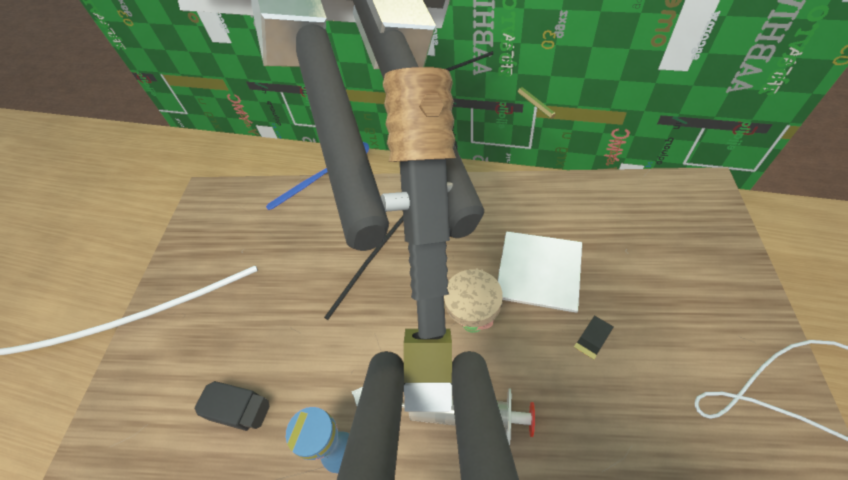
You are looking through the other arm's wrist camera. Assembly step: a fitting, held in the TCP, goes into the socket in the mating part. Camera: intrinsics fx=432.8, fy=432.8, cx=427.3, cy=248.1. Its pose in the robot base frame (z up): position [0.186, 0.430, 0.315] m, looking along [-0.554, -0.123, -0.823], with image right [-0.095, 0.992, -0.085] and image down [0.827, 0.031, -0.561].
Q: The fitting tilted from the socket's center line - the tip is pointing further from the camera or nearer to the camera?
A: nearer

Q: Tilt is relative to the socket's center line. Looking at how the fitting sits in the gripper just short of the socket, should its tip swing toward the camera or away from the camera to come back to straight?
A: Its tip should swing 3.6° away from the camera.

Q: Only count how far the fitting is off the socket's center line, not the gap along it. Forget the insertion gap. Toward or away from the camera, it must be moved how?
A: Away from the camera

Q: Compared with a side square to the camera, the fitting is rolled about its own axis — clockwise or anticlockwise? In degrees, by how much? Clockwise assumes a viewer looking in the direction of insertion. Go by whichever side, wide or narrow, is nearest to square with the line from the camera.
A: anticlockwise, 22.7°

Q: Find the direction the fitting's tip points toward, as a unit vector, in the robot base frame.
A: [0.71, 0.06, -0.71]

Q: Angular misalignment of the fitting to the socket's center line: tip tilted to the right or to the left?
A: right

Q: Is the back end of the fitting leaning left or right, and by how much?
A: Left, 3.3°

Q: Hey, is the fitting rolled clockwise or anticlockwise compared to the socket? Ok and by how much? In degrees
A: anticlockwise, 23.4°

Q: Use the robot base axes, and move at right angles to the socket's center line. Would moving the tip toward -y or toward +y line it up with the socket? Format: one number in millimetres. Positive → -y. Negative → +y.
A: 1.7

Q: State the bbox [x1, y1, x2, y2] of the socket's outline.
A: [412, 331, 443, 339]

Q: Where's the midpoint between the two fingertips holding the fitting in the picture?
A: (419, 232)

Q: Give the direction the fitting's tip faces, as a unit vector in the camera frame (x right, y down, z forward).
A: [0.06, 0.98, 0.18]

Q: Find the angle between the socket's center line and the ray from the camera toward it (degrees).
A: 64.5°

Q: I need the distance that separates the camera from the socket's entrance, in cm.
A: 13.7 cm

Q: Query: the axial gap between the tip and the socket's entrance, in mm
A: 1.3 mm

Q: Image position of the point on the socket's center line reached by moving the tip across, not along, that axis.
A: (427, 331)

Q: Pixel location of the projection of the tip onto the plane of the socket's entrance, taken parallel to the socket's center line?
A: (432, 338)
